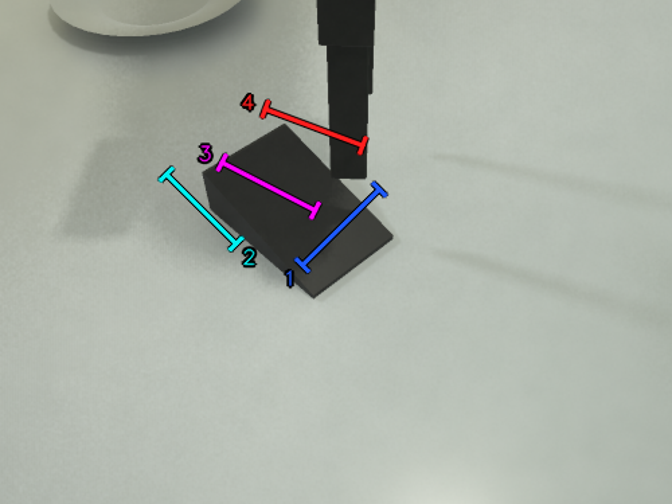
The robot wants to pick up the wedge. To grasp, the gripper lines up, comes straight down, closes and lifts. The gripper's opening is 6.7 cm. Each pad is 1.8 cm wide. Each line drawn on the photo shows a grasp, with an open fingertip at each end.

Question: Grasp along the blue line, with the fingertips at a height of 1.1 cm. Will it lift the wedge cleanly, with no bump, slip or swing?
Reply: No
